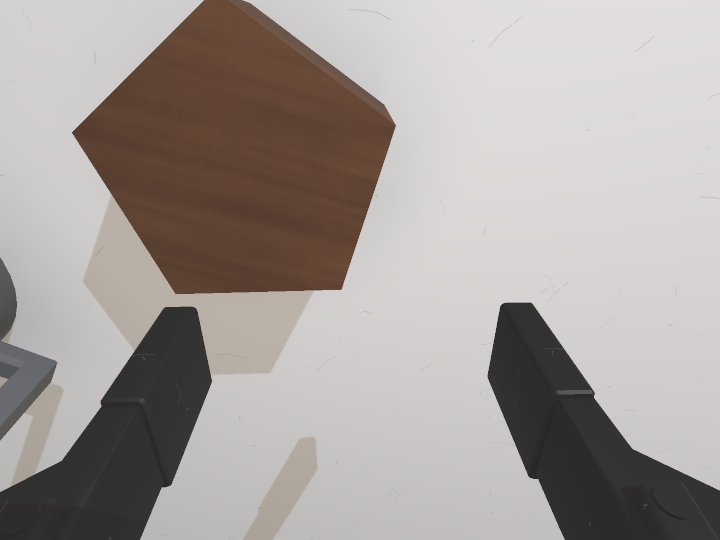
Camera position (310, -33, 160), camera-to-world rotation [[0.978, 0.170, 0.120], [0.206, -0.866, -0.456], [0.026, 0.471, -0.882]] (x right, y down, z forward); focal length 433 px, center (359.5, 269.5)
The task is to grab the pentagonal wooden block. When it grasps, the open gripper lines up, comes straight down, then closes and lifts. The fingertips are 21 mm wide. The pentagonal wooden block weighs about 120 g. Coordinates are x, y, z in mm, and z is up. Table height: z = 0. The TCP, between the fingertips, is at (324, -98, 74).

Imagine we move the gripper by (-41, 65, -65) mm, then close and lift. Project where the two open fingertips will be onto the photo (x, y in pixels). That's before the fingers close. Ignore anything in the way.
(138, 17) and (376, 18)

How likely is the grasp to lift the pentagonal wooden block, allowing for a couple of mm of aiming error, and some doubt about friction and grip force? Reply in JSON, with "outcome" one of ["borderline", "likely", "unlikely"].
{"outcome": "unlikely"}

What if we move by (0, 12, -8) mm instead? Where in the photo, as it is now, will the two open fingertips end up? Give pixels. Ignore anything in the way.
(217, 288) and (499, 284)

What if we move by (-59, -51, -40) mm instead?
(65, 362) and (262, 359)
